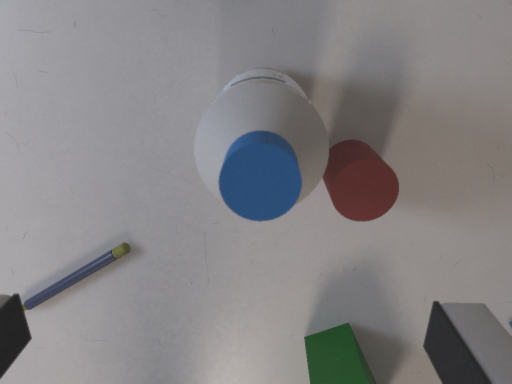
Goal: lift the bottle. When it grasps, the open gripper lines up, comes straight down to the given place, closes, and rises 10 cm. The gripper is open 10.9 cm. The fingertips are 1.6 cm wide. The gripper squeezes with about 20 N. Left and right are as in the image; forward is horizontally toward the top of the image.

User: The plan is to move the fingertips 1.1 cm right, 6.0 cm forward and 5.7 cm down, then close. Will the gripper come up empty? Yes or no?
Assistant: Yes
